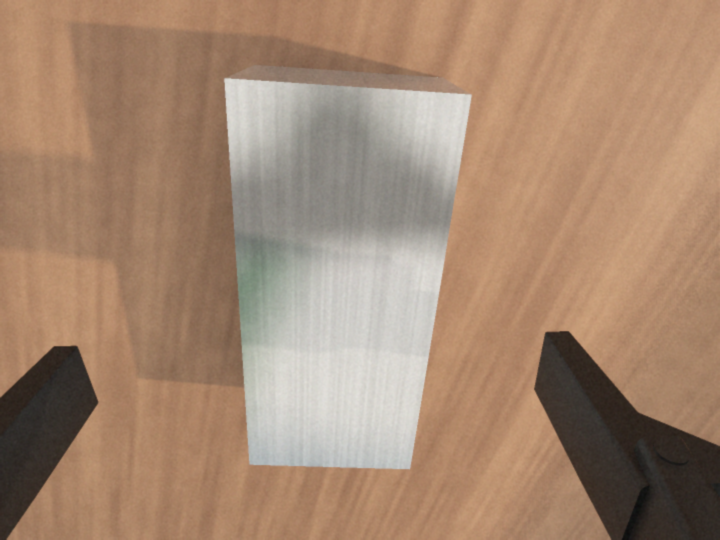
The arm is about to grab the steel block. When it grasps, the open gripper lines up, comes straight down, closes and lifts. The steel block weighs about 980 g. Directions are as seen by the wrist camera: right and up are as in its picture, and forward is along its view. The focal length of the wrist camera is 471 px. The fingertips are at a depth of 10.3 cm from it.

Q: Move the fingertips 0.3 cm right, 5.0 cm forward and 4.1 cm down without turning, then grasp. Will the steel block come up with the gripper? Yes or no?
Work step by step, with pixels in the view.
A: Open fingertips: (188, 465) and (490, 455)
Their height above the table: 1.1 cm
Way in: clear.
Between the pads: nothing. They close 0.9 cm to the side of it.
Answer: No
